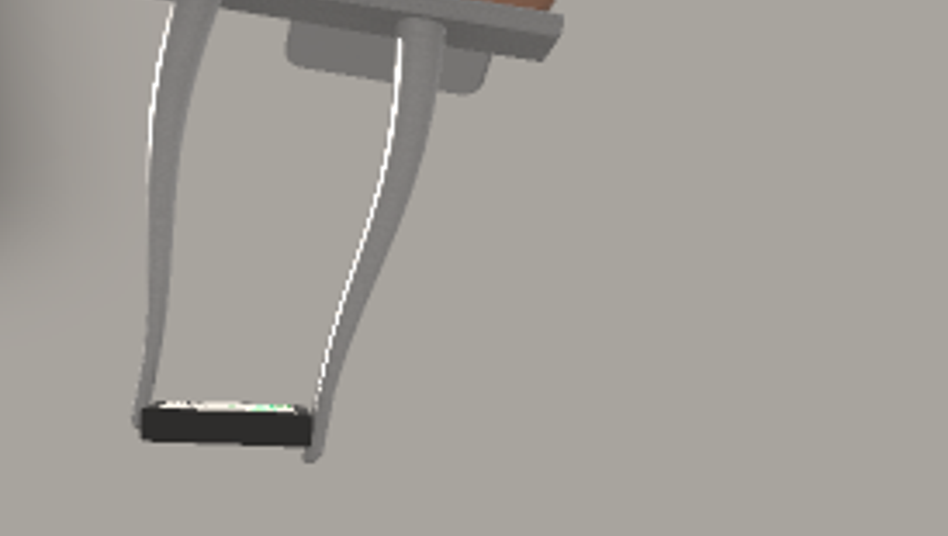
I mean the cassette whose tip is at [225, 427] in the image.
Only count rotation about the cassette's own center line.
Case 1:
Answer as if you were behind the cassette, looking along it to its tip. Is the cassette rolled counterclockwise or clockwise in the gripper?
Clockwise

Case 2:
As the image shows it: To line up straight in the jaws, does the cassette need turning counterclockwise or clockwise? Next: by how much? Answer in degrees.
9° clockwise

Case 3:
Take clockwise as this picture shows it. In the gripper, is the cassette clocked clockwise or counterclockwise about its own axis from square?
Counterclockwise
